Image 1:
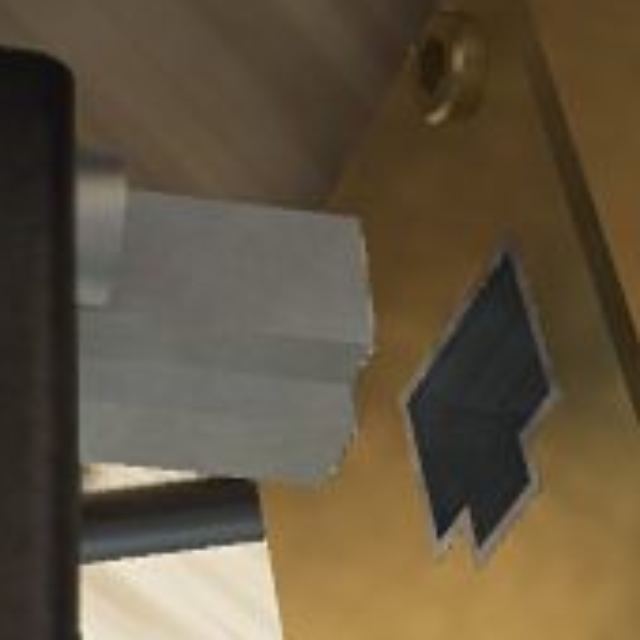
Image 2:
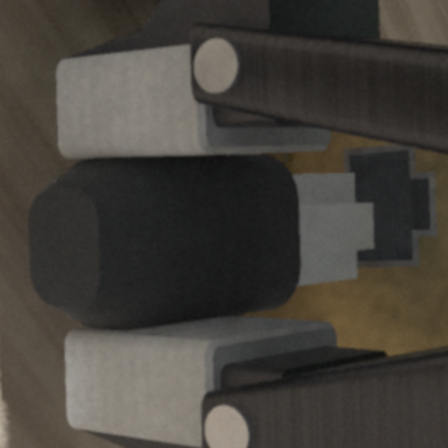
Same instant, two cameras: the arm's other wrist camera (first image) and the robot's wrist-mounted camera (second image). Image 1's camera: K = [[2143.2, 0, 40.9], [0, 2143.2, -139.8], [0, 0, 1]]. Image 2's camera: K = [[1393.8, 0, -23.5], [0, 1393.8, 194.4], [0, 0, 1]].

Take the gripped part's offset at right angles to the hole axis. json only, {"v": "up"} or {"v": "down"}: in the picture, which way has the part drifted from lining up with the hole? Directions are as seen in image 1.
{"v": "up"}
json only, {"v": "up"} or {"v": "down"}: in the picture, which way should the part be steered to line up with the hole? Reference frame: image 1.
{"v": "down"}
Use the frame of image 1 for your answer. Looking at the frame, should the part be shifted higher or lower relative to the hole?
Lower
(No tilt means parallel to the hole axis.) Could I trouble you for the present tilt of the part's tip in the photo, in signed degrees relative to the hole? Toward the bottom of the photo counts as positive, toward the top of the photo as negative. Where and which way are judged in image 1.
+2°
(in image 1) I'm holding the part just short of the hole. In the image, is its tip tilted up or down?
Down
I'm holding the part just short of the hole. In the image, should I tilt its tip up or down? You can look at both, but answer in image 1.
Up
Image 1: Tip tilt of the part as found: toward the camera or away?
As found, the tip is tilted 5° toward the camera.
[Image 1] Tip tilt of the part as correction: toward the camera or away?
As correction, the tip should be tilted 5° away from the camera.
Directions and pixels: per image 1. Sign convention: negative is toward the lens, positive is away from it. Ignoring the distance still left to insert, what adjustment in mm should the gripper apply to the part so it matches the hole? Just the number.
-4
